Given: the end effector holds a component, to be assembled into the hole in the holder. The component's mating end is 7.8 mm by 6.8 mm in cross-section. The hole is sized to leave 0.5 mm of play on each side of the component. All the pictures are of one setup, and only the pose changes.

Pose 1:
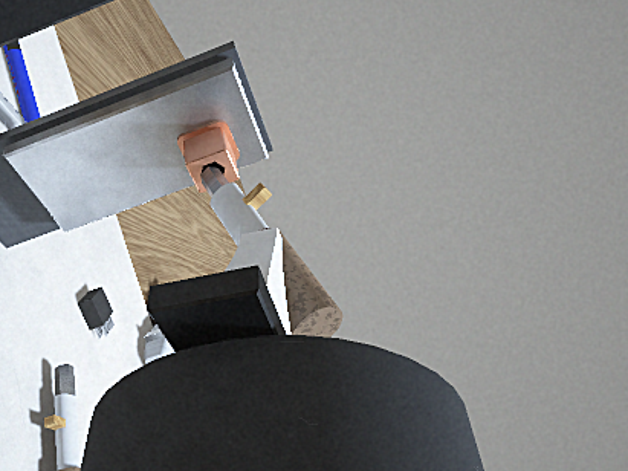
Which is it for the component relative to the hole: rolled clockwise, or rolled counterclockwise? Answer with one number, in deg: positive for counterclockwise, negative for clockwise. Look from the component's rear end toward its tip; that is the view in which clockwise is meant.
18

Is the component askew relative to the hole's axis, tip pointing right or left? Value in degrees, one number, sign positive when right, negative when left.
-15
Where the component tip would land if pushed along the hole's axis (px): (209, 173)
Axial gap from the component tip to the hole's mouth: 1 mm

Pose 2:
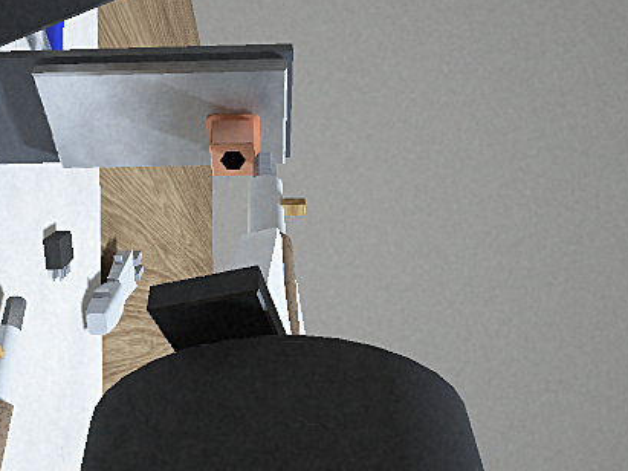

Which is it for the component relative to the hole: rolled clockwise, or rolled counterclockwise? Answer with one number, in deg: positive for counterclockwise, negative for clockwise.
0

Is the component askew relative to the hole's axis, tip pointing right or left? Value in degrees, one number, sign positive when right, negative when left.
0
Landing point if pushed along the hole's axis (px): (264, 158)
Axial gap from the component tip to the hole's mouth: 1 mm

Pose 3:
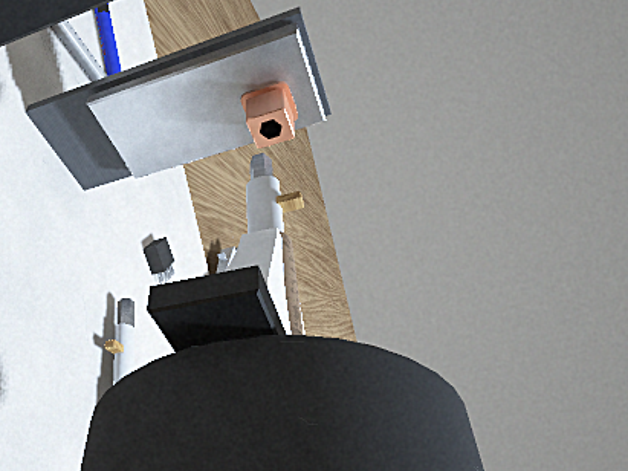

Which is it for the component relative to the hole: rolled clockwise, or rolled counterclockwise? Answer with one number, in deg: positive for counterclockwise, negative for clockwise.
-4

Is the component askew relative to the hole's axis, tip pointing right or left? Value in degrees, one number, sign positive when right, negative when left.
-2
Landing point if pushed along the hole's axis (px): (259, 127)
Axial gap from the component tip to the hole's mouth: 21 mm

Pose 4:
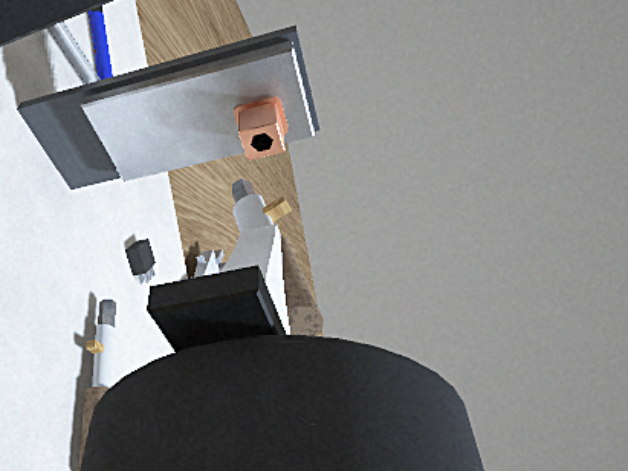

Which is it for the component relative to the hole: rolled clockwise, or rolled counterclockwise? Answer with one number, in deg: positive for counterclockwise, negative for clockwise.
13

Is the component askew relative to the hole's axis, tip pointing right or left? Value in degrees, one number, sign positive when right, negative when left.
-11
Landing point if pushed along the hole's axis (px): (241, 148)
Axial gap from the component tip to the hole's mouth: 24 mm

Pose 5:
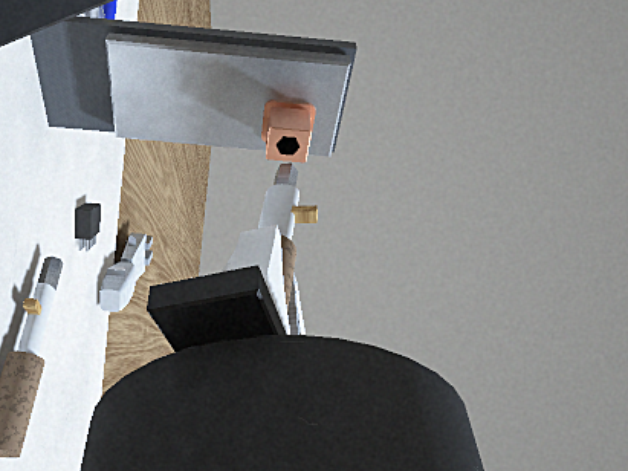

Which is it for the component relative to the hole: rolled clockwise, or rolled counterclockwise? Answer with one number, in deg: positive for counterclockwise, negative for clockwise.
13

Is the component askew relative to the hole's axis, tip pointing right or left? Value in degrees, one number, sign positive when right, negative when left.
7
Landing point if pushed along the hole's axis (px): (287, 151)
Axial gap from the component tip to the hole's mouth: 12 mm

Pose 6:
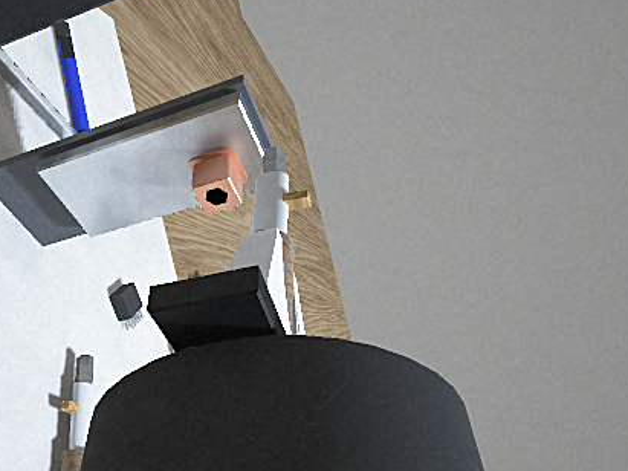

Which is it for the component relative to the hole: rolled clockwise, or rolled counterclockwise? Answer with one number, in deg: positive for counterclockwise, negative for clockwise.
-5

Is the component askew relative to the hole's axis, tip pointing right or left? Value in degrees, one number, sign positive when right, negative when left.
4
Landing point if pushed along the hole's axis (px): (273, 151)
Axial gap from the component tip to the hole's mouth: 2 mm

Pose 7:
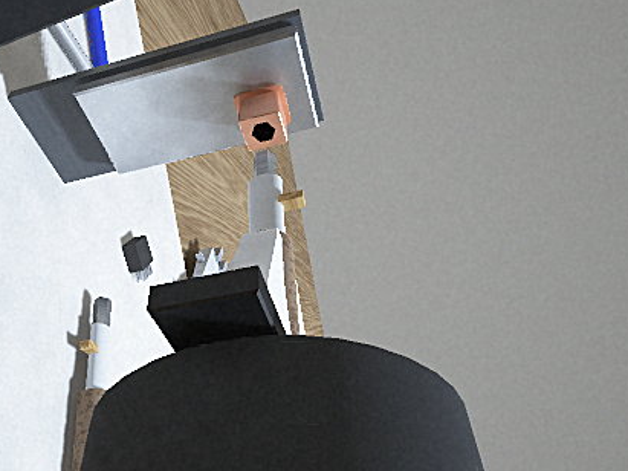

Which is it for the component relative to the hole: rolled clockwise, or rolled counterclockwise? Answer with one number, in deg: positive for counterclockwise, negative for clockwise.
0

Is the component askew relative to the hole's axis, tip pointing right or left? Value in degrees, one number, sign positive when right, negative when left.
0
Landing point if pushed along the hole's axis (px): (263, 132)
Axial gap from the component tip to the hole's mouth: 16 mm

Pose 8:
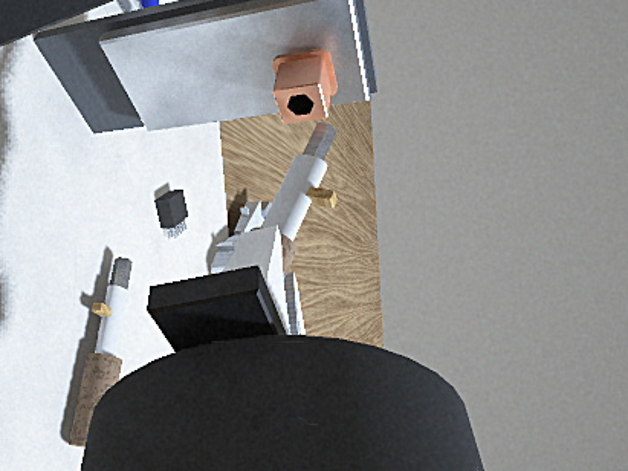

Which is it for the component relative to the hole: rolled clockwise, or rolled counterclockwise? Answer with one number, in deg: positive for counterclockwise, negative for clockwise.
-1

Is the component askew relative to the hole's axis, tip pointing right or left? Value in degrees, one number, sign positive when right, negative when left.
15
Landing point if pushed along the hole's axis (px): (327, 117)
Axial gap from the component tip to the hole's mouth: 6 mm
